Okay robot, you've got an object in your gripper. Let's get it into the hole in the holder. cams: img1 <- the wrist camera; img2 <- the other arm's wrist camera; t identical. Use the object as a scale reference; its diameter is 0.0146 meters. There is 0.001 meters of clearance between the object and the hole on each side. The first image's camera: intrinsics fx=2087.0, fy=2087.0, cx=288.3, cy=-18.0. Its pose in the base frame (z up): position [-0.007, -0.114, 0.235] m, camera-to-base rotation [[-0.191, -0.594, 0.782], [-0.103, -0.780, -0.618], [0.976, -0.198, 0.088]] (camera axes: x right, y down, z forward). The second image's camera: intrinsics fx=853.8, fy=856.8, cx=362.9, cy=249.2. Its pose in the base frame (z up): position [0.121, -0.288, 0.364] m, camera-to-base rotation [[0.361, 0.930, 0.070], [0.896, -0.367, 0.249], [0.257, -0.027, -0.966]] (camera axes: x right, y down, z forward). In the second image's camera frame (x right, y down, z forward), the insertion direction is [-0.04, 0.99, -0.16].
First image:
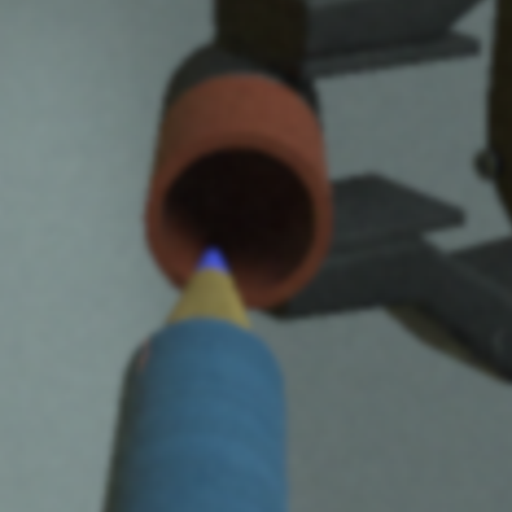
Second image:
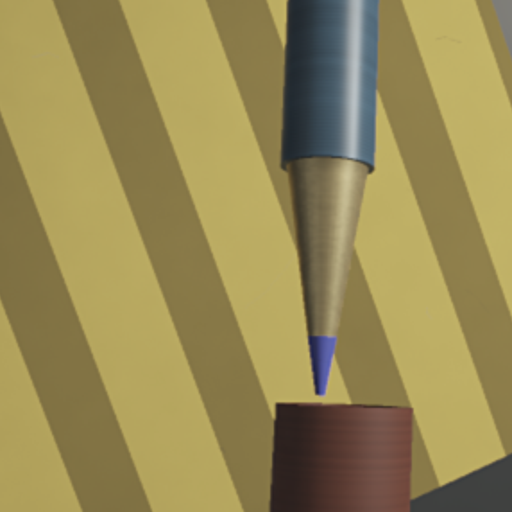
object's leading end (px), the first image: [212, 257]
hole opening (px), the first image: [238, 221]
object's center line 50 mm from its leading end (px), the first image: [198, 474]
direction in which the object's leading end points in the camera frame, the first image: [-0.01, -0.23, 0.97]
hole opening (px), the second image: [344, 405]
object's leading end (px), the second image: [320, 395]
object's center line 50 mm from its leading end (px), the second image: [330, 70]
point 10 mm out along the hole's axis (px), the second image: [347, 335]
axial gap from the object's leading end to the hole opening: 1.2 mm
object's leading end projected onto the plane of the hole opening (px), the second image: [319, 403]
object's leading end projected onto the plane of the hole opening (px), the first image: [212, 253]
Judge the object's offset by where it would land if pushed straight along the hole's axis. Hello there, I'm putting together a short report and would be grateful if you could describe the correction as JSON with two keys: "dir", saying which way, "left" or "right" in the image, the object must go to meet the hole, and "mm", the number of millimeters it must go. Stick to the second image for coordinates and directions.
{"dir": "right", "mm": 3.6}
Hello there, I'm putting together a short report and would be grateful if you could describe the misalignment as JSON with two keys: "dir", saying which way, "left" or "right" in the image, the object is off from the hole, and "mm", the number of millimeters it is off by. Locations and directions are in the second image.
{"dir": "left", "mm": 3.6}
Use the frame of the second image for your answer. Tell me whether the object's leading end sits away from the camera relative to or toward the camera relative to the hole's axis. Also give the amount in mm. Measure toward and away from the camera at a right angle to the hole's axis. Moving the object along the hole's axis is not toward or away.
away, 2.5 mm
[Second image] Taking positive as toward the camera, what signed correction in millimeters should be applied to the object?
+2.5 mm
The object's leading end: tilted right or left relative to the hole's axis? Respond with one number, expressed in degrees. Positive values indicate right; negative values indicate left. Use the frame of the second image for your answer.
1
